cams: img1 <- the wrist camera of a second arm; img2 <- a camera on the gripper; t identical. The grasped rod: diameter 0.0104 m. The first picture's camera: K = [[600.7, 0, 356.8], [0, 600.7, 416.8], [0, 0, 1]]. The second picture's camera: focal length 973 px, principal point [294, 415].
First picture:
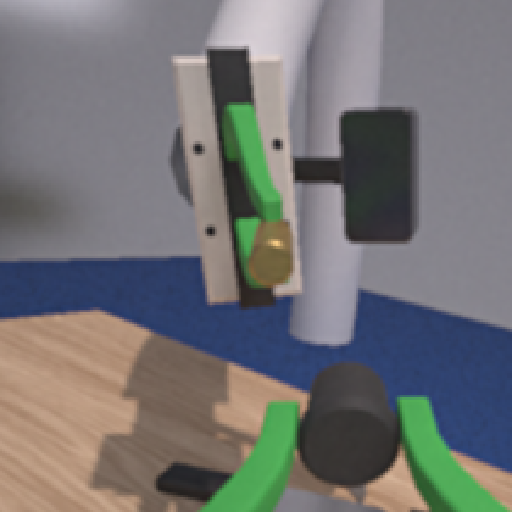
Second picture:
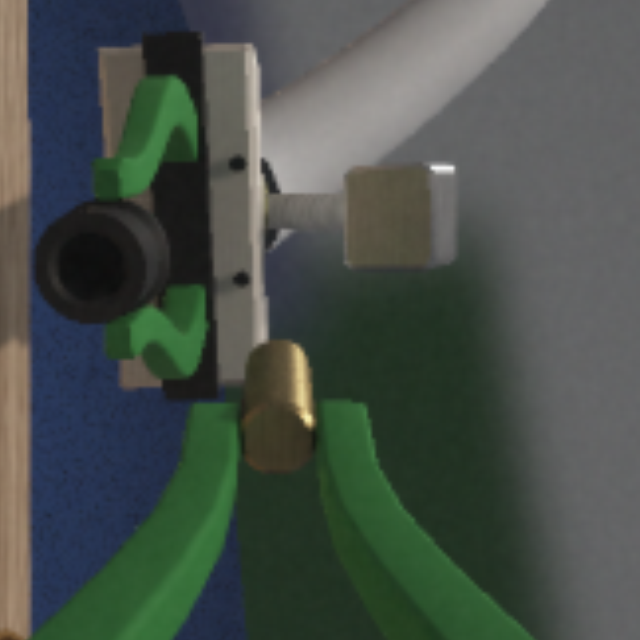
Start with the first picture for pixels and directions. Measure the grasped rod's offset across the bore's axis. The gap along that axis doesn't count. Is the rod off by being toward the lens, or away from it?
Toward the lens, 27 mm.
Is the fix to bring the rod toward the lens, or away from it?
Away from the lens, 27 mm.
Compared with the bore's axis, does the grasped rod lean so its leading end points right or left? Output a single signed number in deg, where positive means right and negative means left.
4
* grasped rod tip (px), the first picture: [271, 264]
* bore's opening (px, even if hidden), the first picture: [347, 398]
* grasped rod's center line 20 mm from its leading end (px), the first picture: [273, 246]
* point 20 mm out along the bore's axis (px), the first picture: [346, 366]
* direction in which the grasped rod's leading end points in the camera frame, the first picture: [0.10, 0.46, -0.88]
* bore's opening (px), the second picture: [89, 268]
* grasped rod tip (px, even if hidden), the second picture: [277, 368]
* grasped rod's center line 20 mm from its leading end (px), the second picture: [277, 406]
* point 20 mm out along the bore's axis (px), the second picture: [63, 281]
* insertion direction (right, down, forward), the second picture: [-0.01, -0.25, 0.97]
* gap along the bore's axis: 7 mm
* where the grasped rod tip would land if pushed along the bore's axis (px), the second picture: [277, 360]
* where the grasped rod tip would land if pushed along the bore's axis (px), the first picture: [268, 271]
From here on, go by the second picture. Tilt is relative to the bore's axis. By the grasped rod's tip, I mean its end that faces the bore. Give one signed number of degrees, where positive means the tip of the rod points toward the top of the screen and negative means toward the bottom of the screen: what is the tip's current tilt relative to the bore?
4
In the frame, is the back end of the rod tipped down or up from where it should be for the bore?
down
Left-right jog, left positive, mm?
31 mm
